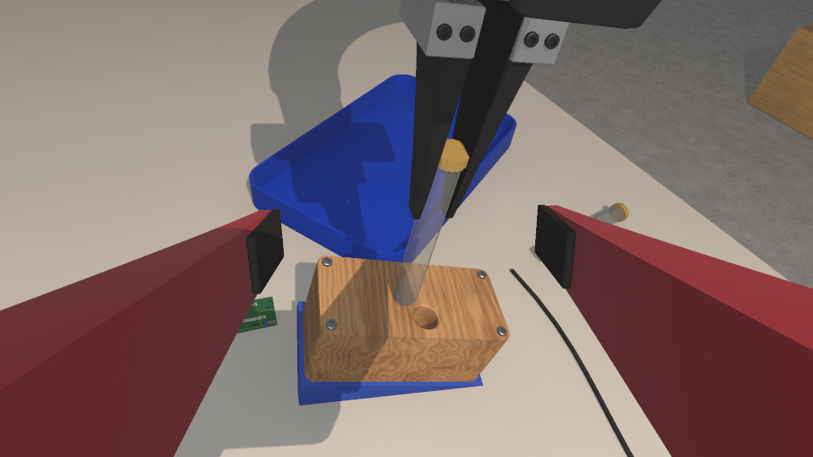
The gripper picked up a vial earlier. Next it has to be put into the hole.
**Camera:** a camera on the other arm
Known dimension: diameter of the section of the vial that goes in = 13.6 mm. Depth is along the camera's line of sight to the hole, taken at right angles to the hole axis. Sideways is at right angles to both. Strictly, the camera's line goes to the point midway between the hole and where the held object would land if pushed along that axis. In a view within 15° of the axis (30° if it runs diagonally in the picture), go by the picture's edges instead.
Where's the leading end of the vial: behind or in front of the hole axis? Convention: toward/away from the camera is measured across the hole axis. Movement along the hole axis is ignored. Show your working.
Tip at (404, 297), hole at (425, 316)
Gap along the axis ≈ 1.5 mm
Pushed straight in, it lands at (403, 298)
Its miss has a component of 4.9 px away from the viewer
Scale that way ≈ 1.31 px/mm
Offset = 4.9 / 1.31 = 3.7 mm
So: Behind

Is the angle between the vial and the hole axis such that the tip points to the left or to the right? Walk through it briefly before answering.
Tip at (404, 297)
50 mm back along its center line: (423, 239)
If it were straight, that would be at (434, 238)
The difference has a component of 9.5 px to the left
At about 1.97 px/mm, that's 9.5 / 1.97 = 4.8 mm
Its back end leans asin(4.8 / 50) = 6° that way, so its tip points to the right
So: Right

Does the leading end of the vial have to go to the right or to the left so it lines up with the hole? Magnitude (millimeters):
15.8 mm right

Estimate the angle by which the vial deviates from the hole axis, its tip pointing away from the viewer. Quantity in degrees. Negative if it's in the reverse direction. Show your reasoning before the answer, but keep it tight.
If it were straight, the vial would be seen about 42° from end-on
It's seen about 37° from end-on
Its back end leans 42 - 37 = 5° toward the viewer, so its tip points away from the viewer
So: 5

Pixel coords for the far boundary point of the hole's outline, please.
(430, 307)

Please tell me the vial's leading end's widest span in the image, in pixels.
21

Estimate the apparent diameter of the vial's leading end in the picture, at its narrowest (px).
17

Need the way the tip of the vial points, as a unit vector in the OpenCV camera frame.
[-0.19, 0.69, 0.70]

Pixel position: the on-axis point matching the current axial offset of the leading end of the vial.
(426, 315)
